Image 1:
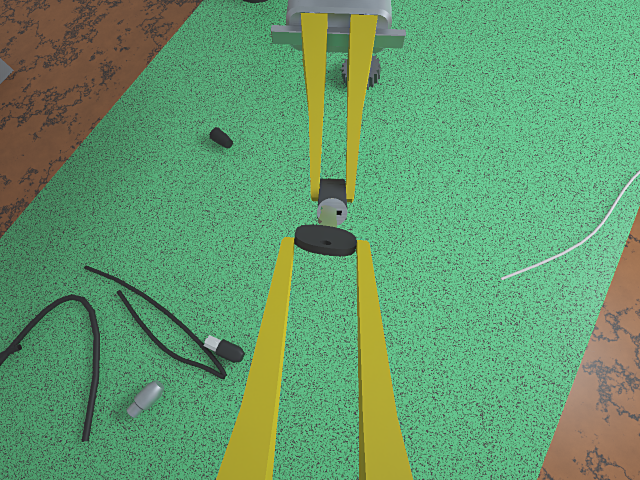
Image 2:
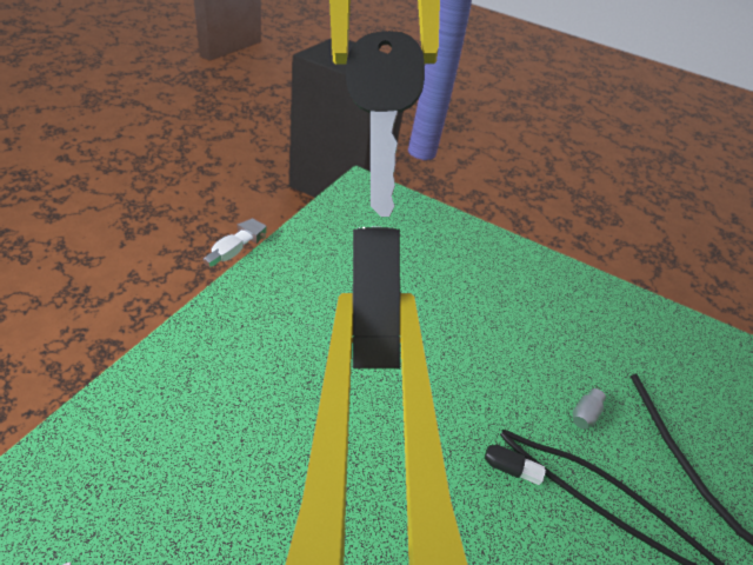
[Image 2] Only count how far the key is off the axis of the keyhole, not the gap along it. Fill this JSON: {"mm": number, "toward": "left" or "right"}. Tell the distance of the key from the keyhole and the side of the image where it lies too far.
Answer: {"mm": 2.6, "toward": "right"}

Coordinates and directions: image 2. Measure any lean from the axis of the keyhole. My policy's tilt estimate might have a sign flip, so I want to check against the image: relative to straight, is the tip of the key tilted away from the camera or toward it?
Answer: The tip is tilted away from the camera.

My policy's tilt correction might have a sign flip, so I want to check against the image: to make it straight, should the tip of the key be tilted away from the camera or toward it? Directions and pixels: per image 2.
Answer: The tip should be tilted toward the camera.

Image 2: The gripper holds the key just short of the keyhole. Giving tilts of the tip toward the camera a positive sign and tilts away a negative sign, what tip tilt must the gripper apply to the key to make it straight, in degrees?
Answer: +5°

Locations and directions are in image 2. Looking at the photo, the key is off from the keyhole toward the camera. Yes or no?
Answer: Yes

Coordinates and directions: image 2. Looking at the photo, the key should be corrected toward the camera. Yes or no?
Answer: No
